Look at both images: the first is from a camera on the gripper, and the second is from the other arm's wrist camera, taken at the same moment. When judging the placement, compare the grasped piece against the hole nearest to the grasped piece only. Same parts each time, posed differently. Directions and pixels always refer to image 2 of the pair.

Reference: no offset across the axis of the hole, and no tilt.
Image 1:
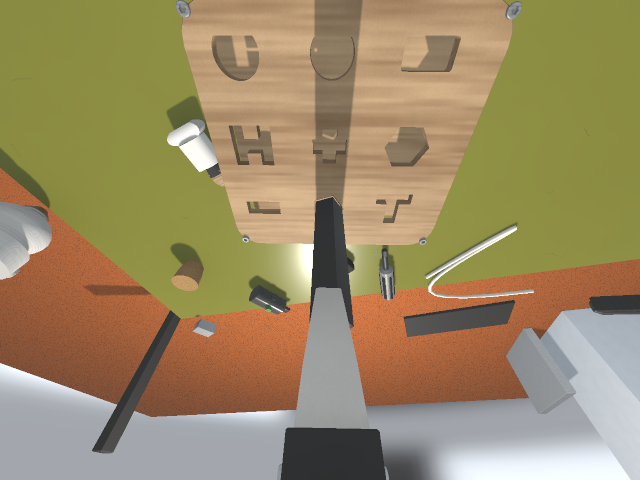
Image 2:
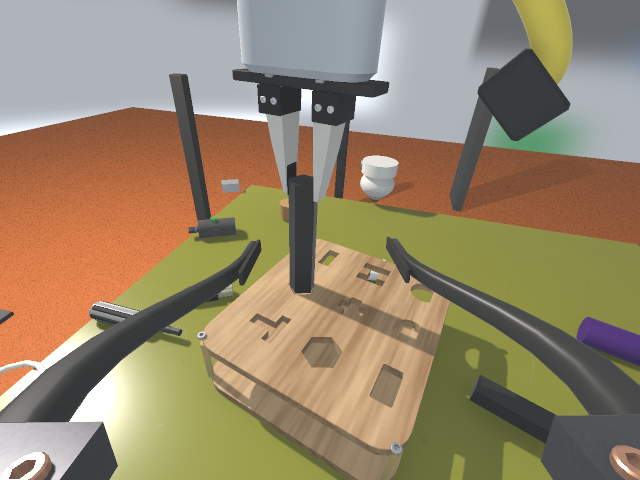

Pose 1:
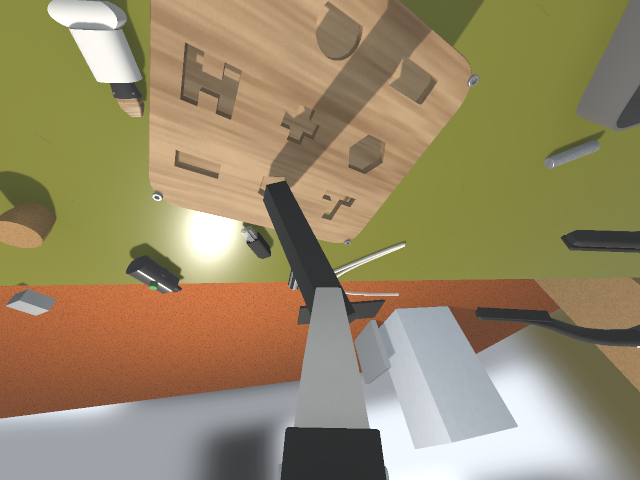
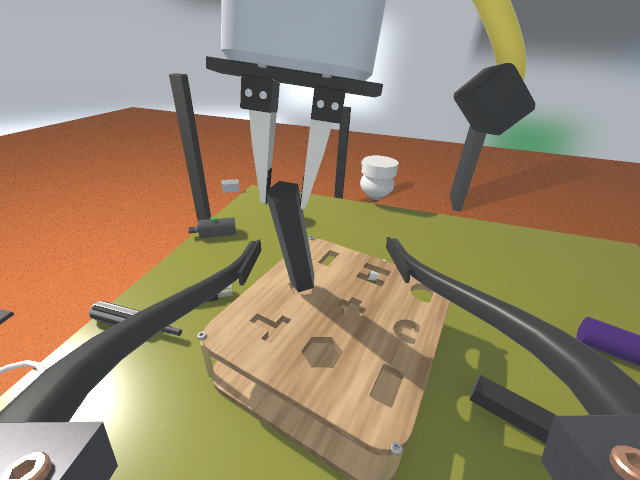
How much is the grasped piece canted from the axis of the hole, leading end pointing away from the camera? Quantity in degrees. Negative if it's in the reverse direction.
14
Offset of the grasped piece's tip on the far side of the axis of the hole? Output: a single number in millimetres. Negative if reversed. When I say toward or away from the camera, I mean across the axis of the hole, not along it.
-2
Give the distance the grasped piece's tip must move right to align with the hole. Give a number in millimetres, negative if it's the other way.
-1
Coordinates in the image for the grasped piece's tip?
(303, 281)
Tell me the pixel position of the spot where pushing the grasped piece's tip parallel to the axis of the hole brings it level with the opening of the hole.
(303, 287)
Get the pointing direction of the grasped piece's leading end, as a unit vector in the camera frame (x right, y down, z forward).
[0.09, 0.68, 0.73]

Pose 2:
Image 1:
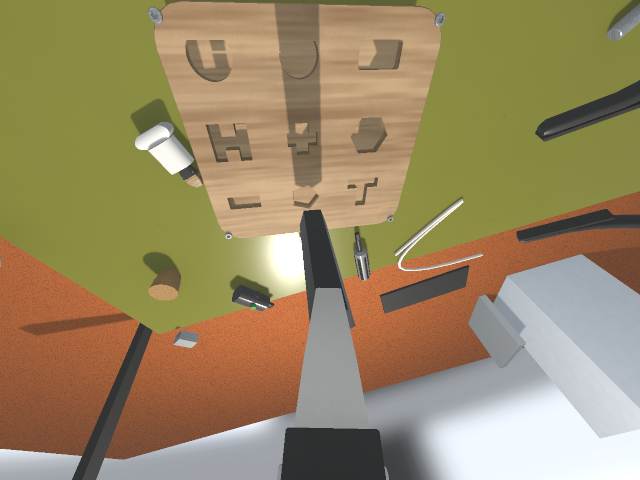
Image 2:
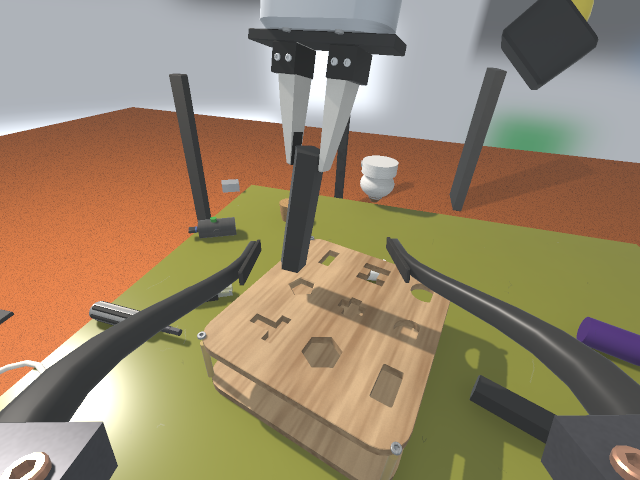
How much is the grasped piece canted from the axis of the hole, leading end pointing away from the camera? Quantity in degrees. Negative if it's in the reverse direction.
1
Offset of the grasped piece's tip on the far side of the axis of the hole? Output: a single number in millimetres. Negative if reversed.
2
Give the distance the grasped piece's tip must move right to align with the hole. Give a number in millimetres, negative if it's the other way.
9
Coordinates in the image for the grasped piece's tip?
(292, 264)
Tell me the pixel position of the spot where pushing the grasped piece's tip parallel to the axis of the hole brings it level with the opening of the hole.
(292, 284)
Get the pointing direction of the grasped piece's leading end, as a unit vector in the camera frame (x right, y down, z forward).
[-0.17, 0.82, 0.55]
